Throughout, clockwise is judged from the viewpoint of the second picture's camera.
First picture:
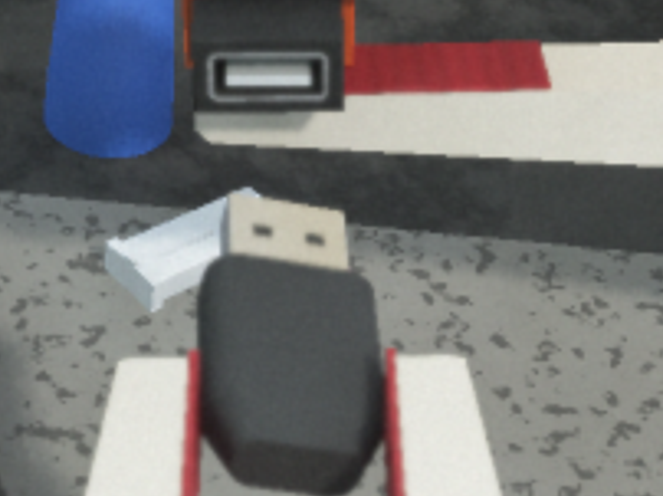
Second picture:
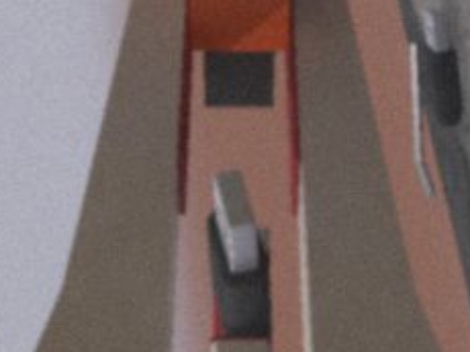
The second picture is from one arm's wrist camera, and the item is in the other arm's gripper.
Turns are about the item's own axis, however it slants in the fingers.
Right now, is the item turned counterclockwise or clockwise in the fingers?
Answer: counterclockwise

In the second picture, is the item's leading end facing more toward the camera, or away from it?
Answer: toward
